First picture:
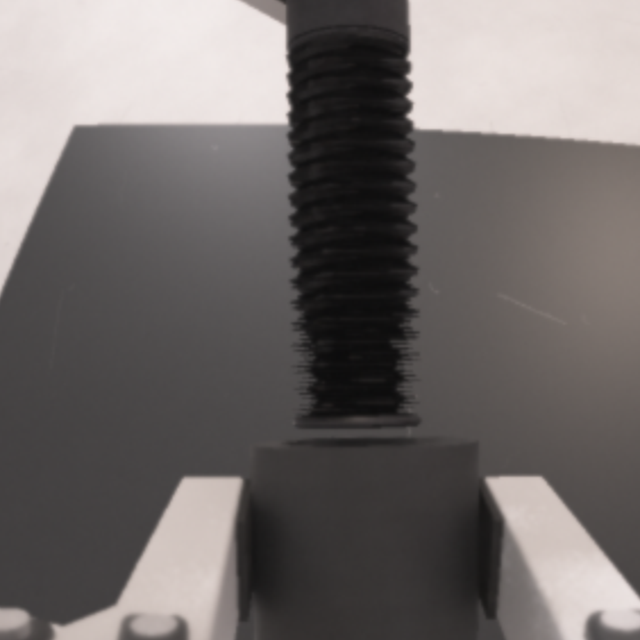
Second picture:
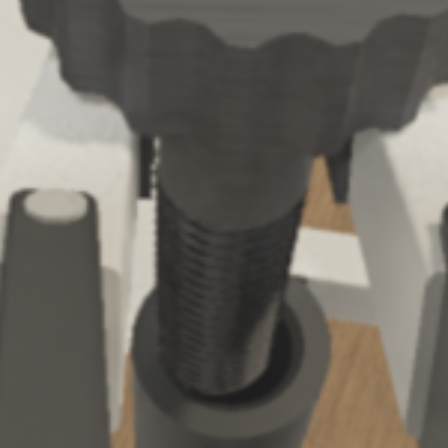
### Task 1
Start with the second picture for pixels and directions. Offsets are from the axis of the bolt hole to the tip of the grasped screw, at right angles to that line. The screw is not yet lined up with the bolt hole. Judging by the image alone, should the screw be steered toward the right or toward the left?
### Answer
Toward the right

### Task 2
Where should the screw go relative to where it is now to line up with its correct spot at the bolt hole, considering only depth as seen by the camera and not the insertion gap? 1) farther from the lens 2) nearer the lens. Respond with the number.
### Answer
1

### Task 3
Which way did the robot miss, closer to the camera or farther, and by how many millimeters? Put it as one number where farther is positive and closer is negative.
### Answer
-1.0 mm

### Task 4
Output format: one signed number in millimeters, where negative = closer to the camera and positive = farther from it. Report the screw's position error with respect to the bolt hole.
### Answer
-1.0
